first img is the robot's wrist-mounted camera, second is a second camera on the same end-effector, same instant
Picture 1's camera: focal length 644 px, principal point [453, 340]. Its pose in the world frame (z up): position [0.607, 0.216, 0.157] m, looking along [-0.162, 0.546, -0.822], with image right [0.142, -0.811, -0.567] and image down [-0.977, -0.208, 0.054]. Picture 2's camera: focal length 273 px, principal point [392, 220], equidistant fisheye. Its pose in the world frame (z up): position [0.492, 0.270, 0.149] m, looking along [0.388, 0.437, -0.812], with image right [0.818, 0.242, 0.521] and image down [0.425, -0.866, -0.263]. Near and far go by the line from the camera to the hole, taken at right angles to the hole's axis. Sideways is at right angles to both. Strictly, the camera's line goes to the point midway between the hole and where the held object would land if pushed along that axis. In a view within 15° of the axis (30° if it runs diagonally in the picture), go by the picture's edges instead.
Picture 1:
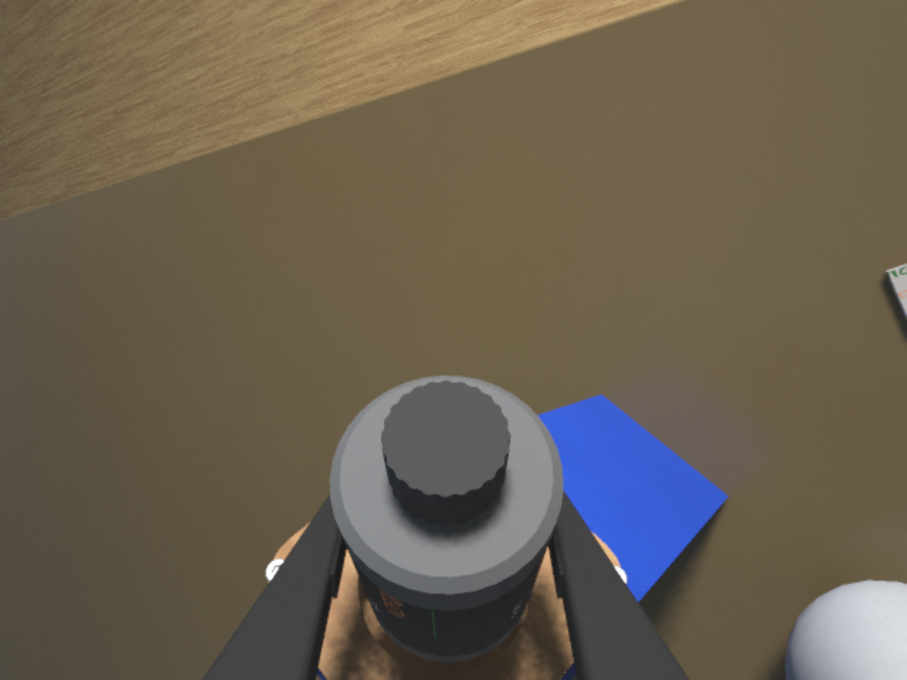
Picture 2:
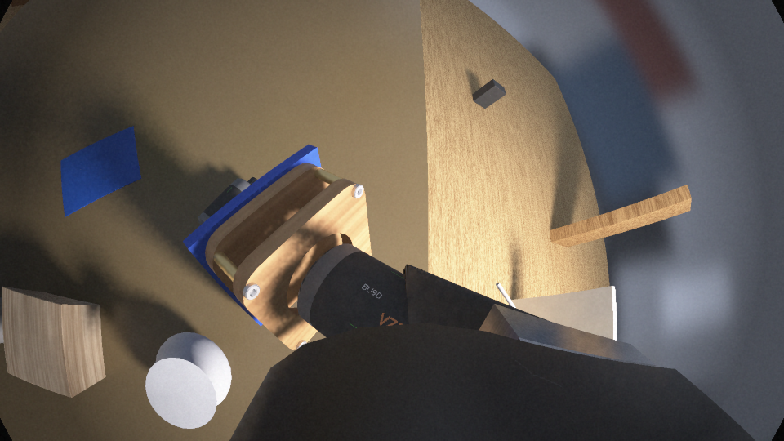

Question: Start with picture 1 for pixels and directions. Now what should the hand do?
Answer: It's lined up and straight, so push it straight in.
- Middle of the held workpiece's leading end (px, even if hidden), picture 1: [449, 574]
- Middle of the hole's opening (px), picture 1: [445, 577]
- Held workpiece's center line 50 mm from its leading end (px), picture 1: [447, 493]
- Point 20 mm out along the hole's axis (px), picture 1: [444, 551]
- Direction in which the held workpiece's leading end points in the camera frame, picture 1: [0.00, 0.59, 0.81]
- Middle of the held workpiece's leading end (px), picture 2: [326, 281]
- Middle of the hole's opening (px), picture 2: [323, 276]
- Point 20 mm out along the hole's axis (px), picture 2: [357, 299]
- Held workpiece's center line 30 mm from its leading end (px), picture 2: [381, 317]
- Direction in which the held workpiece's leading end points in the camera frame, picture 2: [-0.83, -0.41, 0.38]
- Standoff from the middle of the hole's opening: 2.7 mm
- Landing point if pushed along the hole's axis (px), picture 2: [322, 278]
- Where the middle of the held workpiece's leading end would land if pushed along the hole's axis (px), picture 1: [449, 577]
